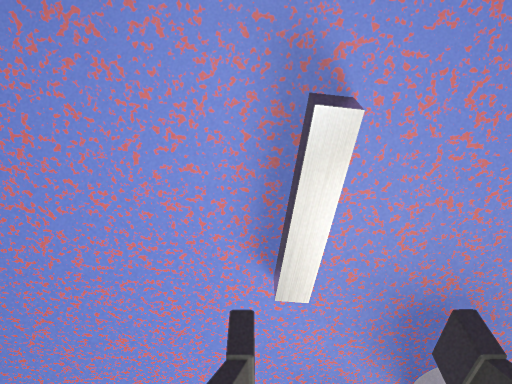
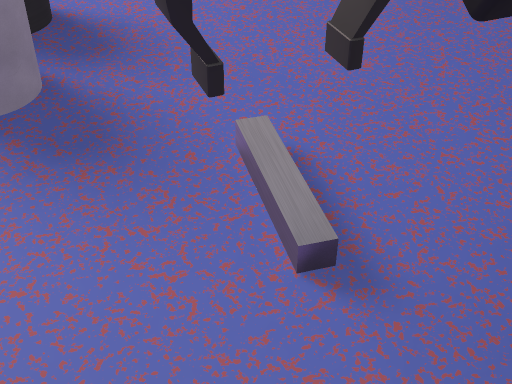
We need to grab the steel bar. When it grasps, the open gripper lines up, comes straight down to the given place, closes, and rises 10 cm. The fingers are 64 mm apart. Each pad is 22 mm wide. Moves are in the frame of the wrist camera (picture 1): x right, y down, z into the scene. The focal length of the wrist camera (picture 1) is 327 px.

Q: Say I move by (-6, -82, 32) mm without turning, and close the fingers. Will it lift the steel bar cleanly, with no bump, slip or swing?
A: Yes.
